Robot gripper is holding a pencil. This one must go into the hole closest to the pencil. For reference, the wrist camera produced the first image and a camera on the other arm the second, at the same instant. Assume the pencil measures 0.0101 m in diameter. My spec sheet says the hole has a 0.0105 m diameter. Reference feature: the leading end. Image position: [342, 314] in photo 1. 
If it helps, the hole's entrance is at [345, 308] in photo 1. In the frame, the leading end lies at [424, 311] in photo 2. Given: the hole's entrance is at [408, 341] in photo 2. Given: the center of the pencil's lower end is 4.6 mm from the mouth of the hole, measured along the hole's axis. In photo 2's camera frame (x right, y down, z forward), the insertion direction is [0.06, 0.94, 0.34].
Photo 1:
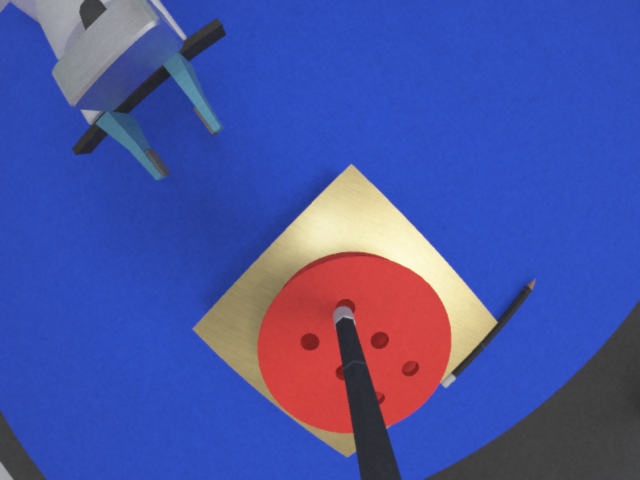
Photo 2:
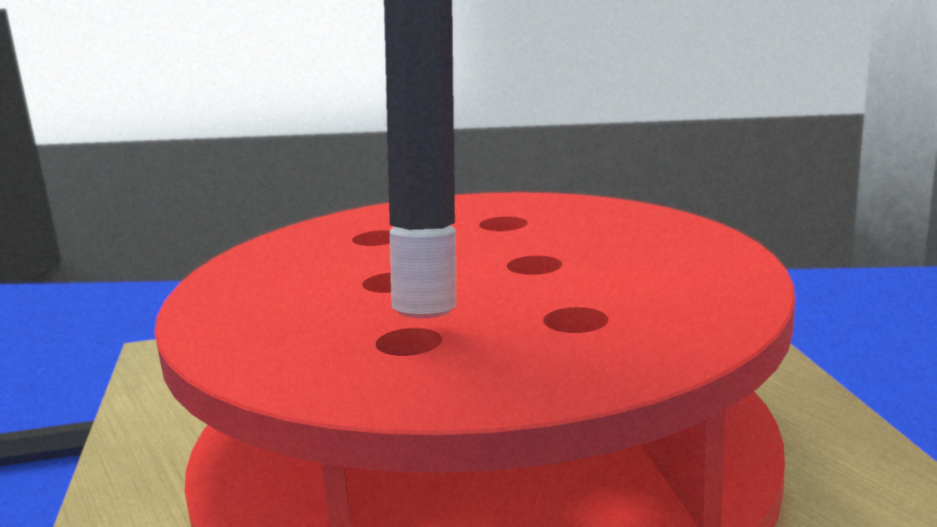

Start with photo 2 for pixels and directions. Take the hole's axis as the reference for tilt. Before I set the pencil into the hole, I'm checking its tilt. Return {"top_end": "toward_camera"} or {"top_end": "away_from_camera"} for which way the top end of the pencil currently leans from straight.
{"top_end": "away_from_camera"}
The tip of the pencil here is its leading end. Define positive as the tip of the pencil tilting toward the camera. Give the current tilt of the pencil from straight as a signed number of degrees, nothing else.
7
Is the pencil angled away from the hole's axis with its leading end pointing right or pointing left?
left
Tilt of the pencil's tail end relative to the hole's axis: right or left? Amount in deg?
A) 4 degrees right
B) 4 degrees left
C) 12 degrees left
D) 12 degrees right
A
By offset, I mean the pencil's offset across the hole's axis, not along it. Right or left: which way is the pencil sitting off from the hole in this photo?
right
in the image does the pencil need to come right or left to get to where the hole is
left
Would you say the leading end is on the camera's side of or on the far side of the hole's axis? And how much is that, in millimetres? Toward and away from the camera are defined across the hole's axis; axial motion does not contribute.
0.5 mm to the far side
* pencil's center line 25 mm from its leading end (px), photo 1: [348, 337]
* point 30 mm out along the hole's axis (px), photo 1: [350, 325]
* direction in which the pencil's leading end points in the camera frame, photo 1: [-0.02, -0.16, 0.99]
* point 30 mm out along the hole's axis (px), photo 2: [392, 154]
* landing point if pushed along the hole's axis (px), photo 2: [426, 338]
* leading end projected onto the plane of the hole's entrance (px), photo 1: [342, 312]
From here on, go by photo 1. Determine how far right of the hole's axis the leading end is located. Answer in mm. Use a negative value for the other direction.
-2.3
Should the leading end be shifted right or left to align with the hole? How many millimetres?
2.3 mm right
